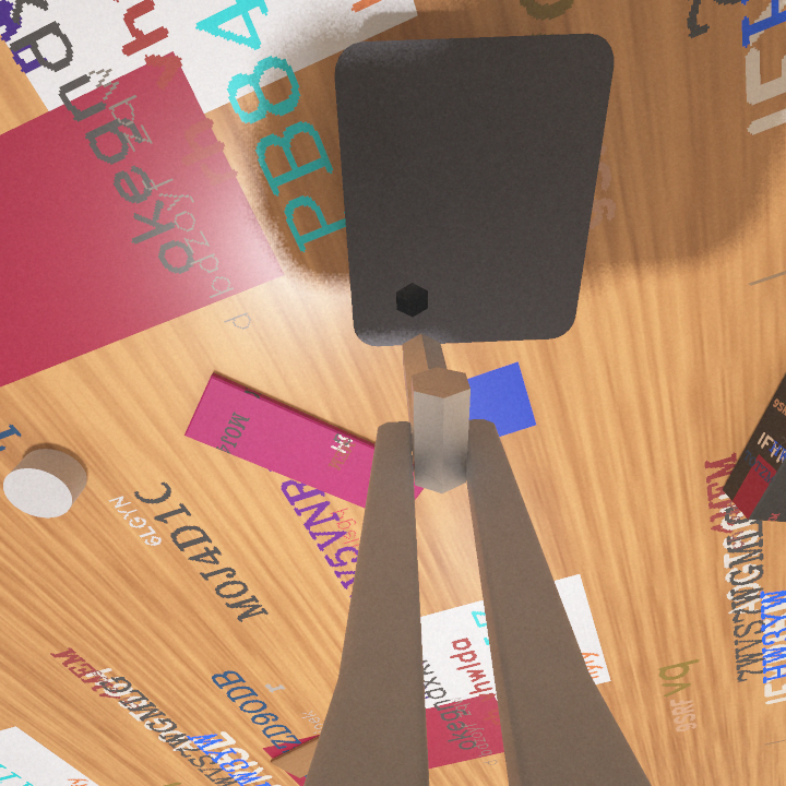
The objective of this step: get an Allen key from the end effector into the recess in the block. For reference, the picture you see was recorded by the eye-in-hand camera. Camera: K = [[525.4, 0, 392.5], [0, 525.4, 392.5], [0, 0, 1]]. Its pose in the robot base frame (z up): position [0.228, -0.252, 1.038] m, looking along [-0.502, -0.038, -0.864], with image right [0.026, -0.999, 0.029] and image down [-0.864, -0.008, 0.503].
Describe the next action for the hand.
It's lined up and straight, so guide it straight in.
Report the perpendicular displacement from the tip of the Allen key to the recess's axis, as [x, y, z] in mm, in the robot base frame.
[0.0, 0.0, 0.0]
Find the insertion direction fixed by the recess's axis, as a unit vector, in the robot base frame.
[0.00, 0.00, -1.00]
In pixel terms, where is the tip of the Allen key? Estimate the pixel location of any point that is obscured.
(421, 352)
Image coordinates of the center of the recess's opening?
(412, 300)
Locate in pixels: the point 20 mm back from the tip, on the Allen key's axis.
(430, 401)
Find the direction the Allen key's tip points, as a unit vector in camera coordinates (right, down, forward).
[-0.03, -0.50, 0.86]
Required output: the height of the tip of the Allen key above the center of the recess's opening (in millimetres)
31
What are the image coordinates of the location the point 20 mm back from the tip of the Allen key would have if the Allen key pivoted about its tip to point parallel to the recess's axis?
(429, 401)
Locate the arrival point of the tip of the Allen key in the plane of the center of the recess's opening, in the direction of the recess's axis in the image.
(412, 300)
